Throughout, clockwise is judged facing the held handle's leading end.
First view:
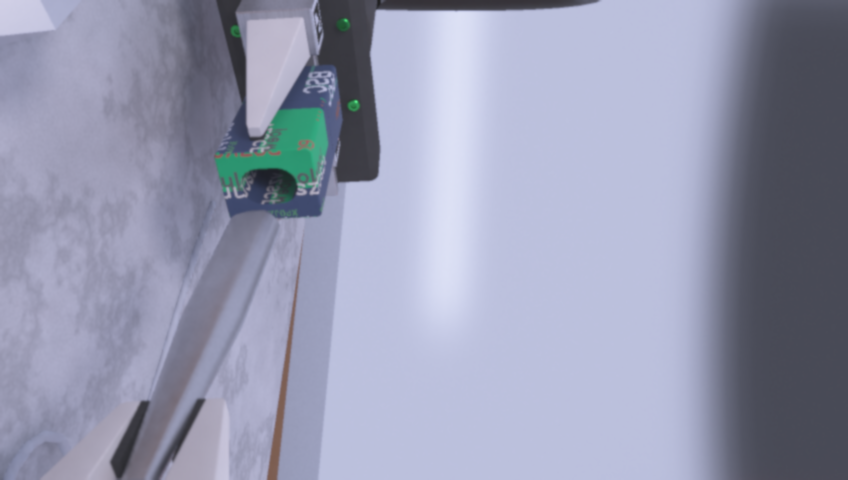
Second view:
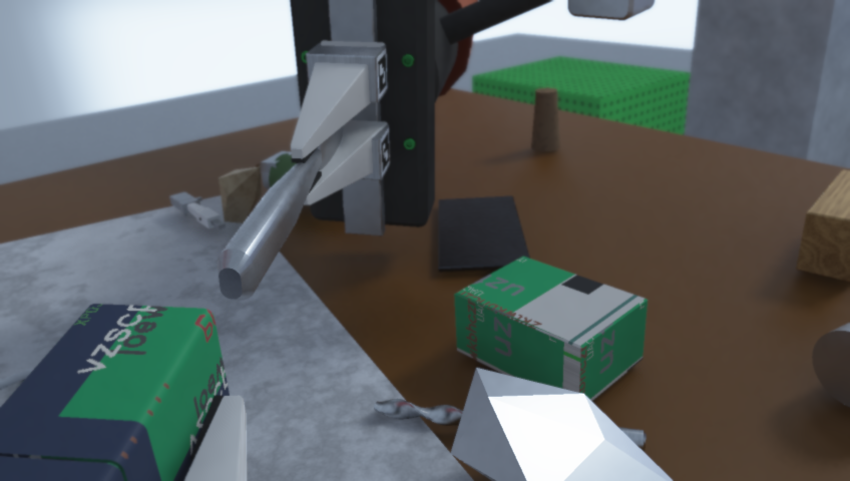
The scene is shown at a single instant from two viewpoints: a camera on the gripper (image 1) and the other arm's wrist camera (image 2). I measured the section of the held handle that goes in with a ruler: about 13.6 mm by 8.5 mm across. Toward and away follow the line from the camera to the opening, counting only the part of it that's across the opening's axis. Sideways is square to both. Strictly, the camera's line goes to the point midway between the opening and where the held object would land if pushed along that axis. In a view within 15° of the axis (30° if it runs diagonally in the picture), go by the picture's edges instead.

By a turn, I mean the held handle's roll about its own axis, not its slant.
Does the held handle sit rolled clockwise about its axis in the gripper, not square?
yes
